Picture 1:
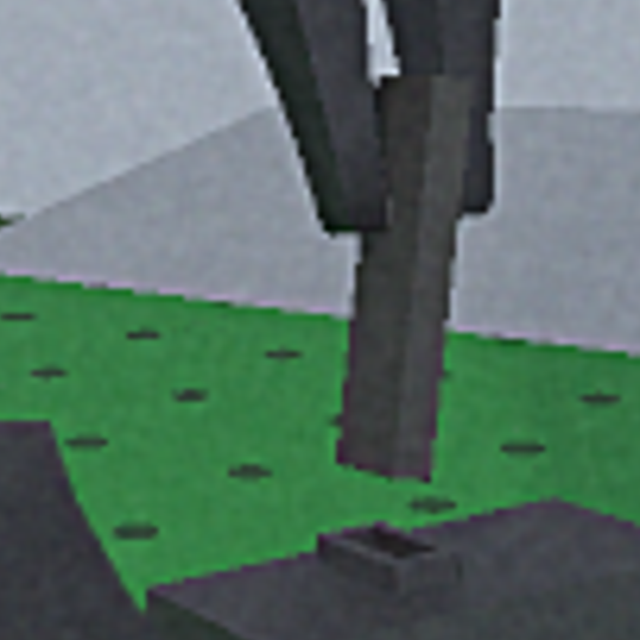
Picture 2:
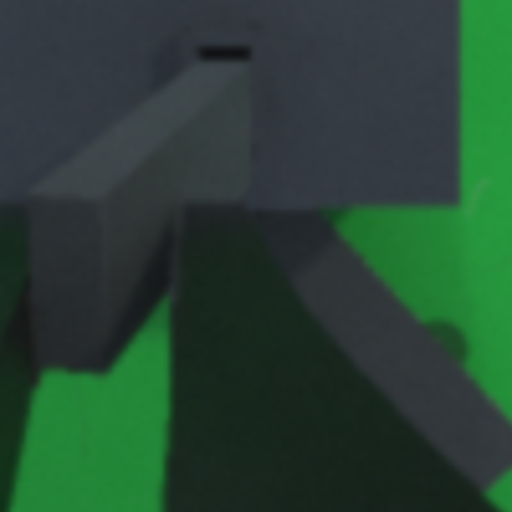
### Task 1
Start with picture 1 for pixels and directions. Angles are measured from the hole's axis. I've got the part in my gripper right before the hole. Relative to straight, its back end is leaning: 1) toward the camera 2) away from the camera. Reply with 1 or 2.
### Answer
2
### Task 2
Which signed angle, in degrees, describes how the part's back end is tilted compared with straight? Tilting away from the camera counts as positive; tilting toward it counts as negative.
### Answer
+9°
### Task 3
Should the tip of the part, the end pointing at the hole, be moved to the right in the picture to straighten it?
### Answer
Yes
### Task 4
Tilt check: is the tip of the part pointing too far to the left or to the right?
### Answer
left
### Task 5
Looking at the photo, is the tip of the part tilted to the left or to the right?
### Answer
To the left.
